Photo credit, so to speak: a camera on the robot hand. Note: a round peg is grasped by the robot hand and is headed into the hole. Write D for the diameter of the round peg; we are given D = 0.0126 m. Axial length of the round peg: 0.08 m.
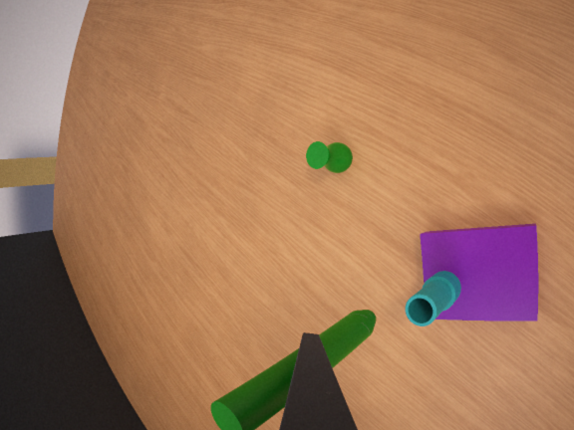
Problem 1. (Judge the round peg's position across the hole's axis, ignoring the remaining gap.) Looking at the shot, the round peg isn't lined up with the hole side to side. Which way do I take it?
Right
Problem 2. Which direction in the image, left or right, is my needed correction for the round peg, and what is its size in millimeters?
Right, 13.7 mm
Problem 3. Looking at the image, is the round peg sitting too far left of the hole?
Yes
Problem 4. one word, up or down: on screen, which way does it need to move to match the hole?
down
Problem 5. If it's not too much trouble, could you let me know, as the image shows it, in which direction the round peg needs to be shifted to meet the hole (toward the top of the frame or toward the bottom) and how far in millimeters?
Toward the bottom of the frame, 3.7 mm
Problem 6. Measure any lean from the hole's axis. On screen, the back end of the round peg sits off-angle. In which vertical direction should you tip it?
Up
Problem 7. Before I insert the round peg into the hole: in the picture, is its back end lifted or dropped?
Dropped
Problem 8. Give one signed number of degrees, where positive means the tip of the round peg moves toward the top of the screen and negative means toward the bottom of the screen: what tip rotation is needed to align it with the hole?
-3
